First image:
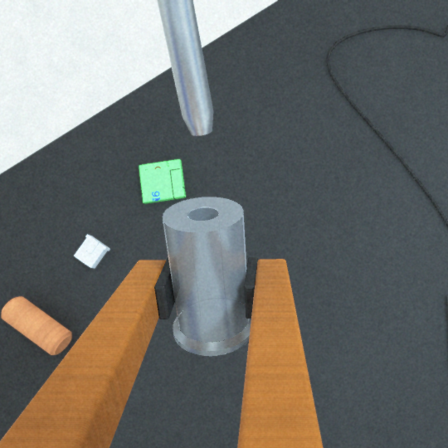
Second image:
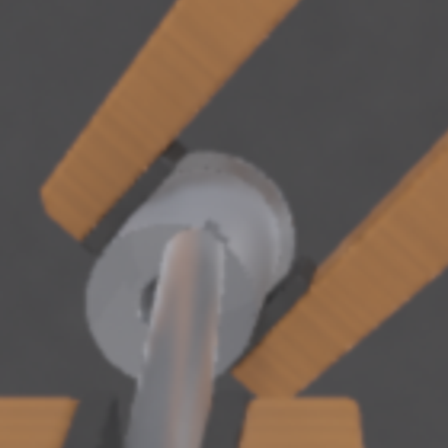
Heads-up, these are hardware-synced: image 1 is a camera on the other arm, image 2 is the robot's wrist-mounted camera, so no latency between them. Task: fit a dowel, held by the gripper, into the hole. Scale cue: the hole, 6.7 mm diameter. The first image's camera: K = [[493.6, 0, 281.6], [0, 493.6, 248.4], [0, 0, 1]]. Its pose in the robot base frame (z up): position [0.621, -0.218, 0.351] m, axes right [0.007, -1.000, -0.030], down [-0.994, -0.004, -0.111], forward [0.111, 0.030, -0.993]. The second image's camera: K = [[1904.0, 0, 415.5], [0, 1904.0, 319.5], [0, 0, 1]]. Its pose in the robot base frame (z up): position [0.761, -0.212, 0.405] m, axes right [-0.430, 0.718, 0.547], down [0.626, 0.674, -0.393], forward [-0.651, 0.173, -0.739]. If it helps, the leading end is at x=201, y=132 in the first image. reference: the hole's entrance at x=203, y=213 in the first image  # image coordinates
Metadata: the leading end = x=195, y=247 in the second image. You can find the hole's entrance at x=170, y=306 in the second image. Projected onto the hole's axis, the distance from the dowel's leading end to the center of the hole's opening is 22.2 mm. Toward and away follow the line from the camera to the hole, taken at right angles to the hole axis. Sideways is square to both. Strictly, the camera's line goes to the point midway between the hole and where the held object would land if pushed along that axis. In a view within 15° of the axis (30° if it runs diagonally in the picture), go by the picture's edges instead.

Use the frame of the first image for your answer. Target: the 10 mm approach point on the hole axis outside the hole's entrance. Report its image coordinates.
x=198, y=171
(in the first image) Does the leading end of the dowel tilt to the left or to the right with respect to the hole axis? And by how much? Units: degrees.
Right, 6°
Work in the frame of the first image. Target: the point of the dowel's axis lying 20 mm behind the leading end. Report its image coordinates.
x=176, y=8
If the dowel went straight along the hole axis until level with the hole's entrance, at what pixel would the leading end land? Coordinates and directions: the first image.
x=211, y=240
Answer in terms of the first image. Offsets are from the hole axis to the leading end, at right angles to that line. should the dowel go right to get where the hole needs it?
no
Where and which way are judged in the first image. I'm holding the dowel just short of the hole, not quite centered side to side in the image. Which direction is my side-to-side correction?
Leftward.
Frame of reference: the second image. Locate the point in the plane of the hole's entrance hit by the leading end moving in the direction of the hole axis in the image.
x=223, y=198
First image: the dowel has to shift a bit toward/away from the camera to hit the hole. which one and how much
away, 13.0 mm
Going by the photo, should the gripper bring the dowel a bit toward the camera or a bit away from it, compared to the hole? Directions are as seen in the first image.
A bit away from the camera, 13.0 mm.
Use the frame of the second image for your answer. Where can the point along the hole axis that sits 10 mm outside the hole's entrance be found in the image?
x=156, y=332
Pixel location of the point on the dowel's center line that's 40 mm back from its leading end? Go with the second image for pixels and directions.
x=172, y=402
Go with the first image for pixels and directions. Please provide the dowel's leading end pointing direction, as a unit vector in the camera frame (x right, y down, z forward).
[0.11, 0.85, 0.52]
